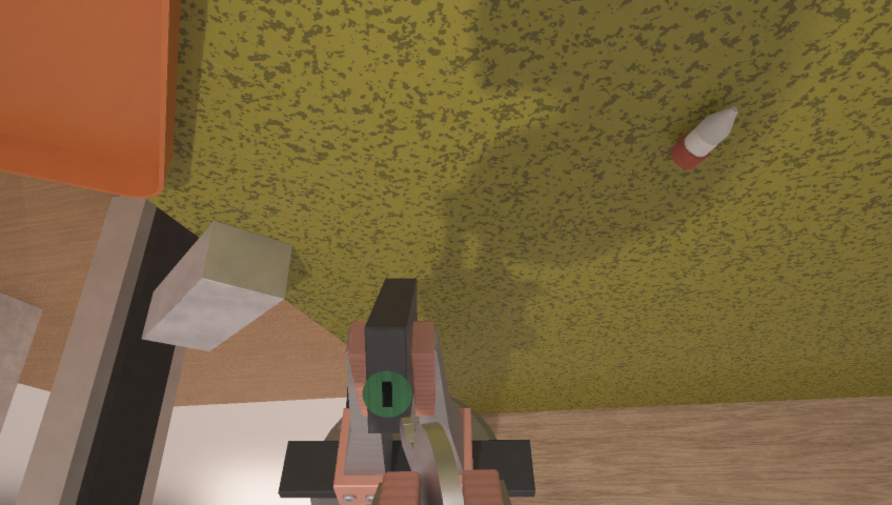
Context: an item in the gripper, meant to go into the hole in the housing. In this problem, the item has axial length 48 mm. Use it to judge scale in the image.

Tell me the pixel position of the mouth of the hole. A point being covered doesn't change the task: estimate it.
(387, 394)
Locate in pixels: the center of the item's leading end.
(404, 425)
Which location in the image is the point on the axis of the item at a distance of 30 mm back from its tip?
(433, 496)
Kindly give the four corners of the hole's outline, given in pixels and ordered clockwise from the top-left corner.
(381, 381), (392, 381), (392, 407), (382, 407)
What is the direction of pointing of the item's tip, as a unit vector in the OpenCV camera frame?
[-0.24, -0.12, 0.96]
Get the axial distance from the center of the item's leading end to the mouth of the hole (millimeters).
16.0 mm
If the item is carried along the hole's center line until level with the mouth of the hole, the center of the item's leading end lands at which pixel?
(408, 394)
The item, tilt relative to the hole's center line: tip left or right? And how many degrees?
left, 13 degrees
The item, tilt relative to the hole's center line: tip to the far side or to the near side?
far side
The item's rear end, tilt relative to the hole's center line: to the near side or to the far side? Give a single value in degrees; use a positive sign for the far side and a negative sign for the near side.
-7
